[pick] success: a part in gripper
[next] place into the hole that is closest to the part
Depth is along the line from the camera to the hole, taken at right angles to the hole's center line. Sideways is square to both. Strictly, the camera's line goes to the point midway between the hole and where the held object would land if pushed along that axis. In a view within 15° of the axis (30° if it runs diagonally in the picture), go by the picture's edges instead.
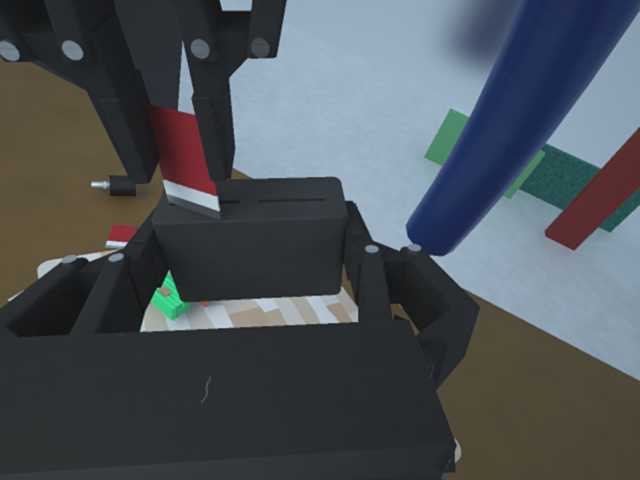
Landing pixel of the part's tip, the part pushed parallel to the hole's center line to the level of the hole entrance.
x=194, y=211

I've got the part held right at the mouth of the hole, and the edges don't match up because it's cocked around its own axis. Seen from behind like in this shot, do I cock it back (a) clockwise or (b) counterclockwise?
b

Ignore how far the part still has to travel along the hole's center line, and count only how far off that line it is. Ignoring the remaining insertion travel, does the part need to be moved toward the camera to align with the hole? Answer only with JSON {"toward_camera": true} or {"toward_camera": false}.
{"toward_camera": false}

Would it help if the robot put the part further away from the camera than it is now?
Yes

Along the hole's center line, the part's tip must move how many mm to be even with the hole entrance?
0.6 mm

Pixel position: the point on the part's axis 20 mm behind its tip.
x=183, y=162

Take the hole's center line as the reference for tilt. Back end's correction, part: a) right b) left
b

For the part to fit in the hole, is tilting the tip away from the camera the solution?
Yes

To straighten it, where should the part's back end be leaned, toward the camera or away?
It should be leaned toward the camera.

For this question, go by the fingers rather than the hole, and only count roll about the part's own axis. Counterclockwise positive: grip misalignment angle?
-30.8°

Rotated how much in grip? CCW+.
-30.8°

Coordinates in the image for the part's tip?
x=194, y=210

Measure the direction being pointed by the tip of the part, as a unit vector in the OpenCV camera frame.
[-0.03, 0.78, 0.63]

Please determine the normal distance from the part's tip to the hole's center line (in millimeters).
6.5
